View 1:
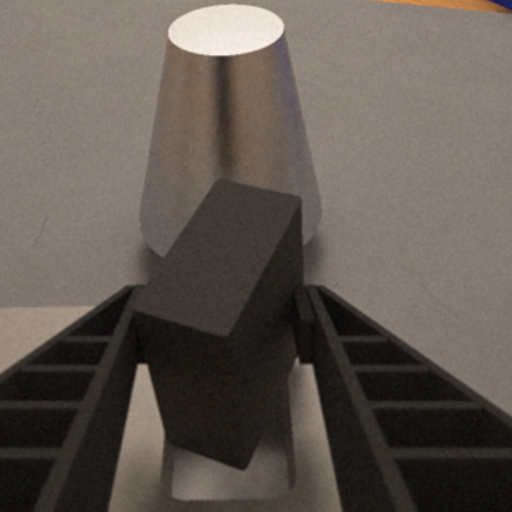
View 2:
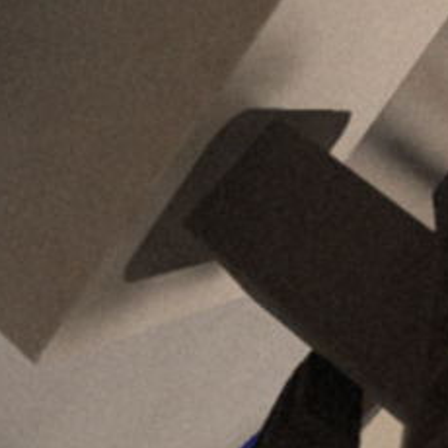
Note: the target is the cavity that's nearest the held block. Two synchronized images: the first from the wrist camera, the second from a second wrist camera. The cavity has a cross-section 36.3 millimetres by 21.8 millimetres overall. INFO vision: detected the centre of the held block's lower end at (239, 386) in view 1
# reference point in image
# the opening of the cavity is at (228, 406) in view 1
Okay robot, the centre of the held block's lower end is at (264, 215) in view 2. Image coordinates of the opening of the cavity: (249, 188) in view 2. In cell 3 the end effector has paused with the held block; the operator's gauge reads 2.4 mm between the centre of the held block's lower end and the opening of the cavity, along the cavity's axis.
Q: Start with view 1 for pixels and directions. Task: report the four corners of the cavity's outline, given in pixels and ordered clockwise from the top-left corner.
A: (172, 333), (283, 331), (298, 498), (158, 500)

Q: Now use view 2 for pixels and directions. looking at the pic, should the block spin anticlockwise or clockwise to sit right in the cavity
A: anticlockwise

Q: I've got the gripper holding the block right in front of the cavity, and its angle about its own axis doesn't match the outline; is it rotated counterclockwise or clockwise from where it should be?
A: It's rotated 24° clockwise from where it should be.

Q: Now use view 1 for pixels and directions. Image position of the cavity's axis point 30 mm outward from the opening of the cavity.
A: (223, 277)

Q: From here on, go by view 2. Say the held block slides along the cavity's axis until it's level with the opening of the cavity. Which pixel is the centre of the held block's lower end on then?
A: (248, 201)

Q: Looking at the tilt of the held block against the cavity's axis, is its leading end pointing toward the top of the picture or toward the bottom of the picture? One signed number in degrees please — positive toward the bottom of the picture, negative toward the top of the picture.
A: +1

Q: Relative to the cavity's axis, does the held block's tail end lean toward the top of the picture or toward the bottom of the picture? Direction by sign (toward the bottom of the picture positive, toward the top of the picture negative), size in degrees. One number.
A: -1

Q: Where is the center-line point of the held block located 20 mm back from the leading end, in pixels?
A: (401, 323)

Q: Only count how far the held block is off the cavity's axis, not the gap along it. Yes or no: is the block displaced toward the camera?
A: No

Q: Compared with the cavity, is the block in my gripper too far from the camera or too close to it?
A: It's too far from the camera.

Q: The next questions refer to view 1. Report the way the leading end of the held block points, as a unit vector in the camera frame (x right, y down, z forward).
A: [0.09, 0.74, 0.66]

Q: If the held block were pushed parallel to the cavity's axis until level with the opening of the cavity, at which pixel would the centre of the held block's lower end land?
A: (239, 395)

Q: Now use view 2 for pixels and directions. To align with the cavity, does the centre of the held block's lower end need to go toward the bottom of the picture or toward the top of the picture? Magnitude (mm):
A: Up, 1.2 mm

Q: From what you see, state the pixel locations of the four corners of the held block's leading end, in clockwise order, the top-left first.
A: (279, 113), (331, 209), (252, 300), (181, 222)

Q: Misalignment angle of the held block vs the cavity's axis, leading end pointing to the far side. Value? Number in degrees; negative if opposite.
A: +7

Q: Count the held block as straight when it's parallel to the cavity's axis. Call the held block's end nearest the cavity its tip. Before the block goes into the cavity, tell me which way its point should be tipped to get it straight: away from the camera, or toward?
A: Toward

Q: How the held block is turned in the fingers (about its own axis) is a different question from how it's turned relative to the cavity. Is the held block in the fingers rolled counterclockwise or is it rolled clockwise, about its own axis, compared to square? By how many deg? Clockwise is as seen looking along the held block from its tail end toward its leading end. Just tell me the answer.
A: Clockwise, 24°

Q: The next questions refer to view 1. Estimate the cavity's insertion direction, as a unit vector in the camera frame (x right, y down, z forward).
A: [0.03, 0.82, 0.58]

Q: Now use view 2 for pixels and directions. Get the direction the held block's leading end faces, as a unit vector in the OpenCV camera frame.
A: [-0.76, -0.55, 0.34]

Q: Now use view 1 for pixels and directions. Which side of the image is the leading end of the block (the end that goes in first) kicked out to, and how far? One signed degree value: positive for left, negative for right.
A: -4°
